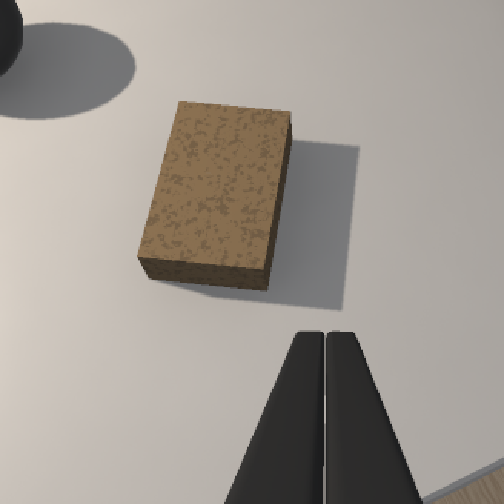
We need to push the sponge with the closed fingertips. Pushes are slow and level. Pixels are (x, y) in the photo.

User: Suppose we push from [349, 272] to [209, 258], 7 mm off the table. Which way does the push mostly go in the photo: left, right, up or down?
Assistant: left

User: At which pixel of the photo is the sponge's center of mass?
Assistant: [221, 192]

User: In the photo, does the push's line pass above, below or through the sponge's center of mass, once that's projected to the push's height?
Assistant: Below it

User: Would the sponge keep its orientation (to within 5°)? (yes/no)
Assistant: no
